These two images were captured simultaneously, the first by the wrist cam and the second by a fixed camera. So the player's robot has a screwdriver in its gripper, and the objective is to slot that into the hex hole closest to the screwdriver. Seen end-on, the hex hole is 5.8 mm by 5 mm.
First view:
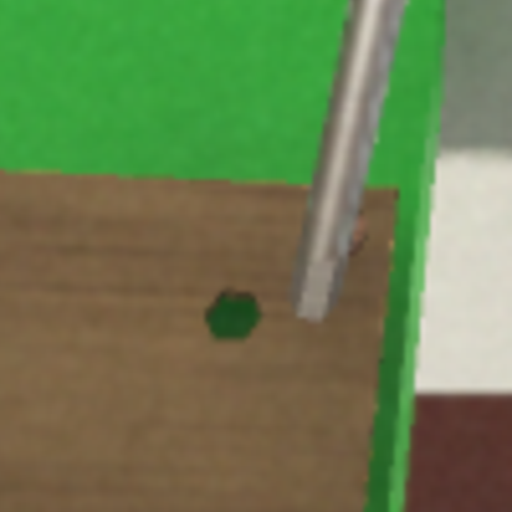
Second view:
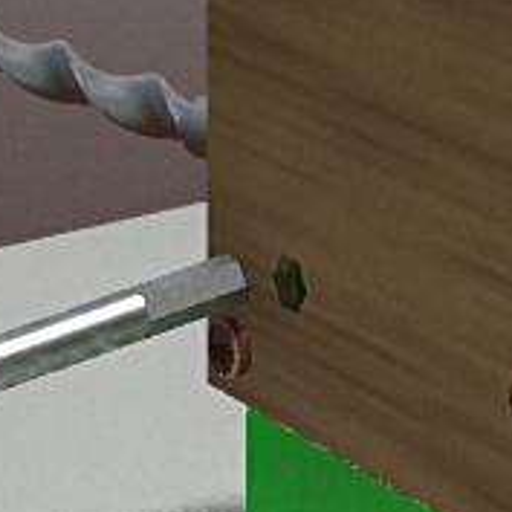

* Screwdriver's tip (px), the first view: (312, 302)
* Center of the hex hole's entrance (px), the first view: (233, 315)
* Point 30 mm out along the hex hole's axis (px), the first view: (212, 170)
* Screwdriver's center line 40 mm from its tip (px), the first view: (373, 21)
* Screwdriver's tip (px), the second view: (239, 277)
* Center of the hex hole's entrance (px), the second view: (289, 283)
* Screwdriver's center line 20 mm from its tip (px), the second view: (37, 349)
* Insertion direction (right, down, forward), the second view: [0.82, -0.17, 0.55]
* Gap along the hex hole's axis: 0.07 cm
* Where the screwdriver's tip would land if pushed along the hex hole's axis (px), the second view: (245, 275)
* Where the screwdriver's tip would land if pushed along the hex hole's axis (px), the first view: (312, 304)

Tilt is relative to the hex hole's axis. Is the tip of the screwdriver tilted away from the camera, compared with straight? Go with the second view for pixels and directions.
No

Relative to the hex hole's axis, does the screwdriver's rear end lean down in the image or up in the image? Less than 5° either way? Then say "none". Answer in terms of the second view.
Down

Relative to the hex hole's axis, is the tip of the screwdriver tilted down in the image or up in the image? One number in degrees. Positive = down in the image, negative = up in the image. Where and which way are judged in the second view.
-9

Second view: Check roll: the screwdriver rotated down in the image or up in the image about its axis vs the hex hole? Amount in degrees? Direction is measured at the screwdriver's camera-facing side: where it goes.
0°

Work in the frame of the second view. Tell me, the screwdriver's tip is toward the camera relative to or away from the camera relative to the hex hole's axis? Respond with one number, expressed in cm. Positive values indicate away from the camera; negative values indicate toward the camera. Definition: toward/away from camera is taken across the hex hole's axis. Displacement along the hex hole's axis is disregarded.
0.75

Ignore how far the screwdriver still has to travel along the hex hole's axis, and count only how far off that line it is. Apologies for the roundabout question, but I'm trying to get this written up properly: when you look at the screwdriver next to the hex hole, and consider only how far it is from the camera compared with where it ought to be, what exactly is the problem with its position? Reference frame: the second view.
It's too far from the camera

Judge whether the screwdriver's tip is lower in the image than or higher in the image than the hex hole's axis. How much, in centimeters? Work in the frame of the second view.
Higher, 0.15 cm

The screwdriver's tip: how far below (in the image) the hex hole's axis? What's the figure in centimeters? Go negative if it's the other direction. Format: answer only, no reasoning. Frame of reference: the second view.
-0.15

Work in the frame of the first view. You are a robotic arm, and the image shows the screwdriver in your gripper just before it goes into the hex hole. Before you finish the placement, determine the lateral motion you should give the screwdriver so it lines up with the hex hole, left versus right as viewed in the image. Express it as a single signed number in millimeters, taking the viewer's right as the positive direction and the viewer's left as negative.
-7.6 mm

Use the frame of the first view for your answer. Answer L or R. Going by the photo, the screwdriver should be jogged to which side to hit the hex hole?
L

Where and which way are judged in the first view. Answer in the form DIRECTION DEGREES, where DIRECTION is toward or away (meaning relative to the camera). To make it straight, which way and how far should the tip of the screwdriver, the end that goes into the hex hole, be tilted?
away 10

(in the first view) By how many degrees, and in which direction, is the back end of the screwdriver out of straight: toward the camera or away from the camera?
10°, away from the camera
